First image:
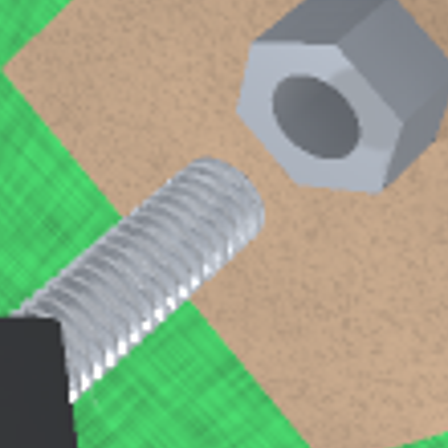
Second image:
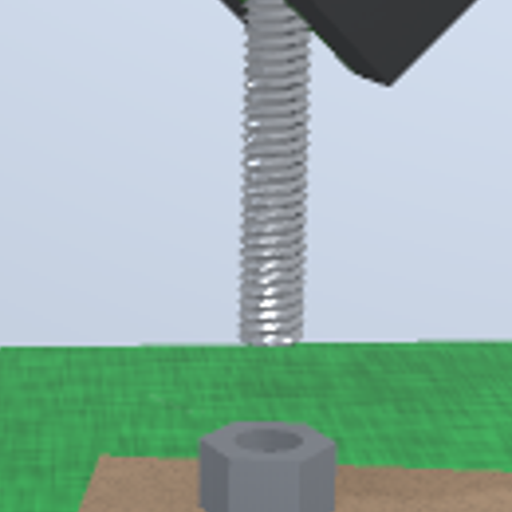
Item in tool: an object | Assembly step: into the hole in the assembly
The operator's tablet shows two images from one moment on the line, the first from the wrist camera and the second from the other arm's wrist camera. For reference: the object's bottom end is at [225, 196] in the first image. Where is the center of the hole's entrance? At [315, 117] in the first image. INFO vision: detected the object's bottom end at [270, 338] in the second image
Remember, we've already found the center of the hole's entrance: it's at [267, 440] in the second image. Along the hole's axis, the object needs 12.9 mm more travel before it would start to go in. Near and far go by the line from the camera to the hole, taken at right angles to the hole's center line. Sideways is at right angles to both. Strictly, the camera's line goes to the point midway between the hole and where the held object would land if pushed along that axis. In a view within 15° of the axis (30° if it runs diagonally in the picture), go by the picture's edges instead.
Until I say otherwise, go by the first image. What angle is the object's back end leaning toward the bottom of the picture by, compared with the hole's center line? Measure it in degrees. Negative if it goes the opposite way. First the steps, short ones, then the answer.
Tip at [225, 196]
10 mm back along its center line: [149, 263]
If it were straight, that would be at [150, 263]
The difference has a component of 0.6 px toward the top of the picture
At about 13.21 px/mm, that's 0.6 / 13.21 = 0.0 mm
Its back end leans asin(0.0 / 10) = 0° that way
So: 0
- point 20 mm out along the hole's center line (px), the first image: [173, 242]
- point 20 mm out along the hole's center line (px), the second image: [272, 280]
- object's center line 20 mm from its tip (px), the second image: [274, 171]
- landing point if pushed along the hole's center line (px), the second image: [267, 440]
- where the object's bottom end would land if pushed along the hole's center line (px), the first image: [314, 118]
